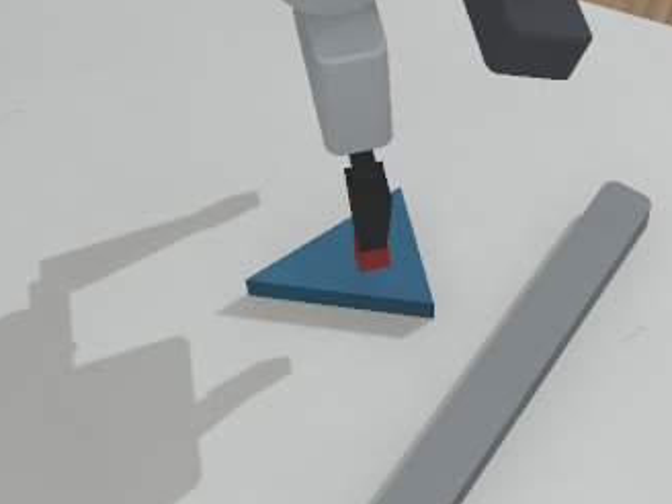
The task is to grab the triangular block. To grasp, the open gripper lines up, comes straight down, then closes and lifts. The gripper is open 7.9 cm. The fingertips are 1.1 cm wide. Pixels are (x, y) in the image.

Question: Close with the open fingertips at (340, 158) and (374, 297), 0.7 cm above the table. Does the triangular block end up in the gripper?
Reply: No.
